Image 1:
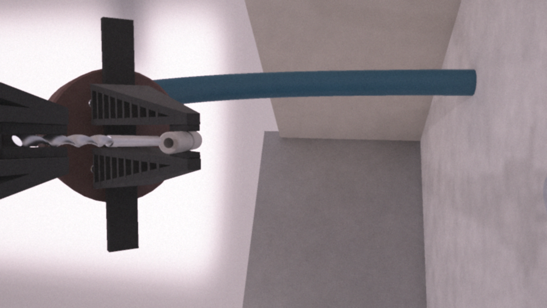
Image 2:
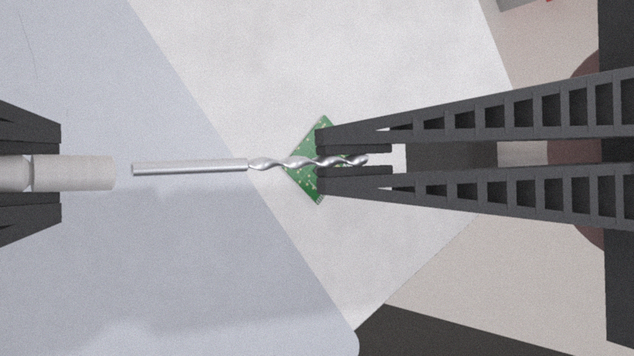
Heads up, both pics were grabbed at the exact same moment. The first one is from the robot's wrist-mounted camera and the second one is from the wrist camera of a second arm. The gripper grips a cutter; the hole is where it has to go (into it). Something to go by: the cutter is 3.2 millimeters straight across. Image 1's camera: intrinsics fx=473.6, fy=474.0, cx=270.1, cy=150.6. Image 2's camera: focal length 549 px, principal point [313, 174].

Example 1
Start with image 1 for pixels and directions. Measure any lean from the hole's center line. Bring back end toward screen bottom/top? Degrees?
Toward screen bottom, 3°

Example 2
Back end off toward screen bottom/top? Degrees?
Toward screen top, 3°

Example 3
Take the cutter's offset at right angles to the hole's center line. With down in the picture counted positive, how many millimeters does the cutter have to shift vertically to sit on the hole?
1.0 mm

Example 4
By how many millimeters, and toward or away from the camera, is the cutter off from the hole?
2.4 mm away from the camera.

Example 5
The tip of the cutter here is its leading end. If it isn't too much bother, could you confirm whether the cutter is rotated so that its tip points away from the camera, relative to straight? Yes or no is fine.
No

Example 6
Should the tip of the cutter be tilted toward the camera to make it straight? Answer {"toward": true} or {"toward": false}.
{"toward": false}

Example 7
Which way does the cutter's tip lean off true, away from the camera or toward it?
Toward
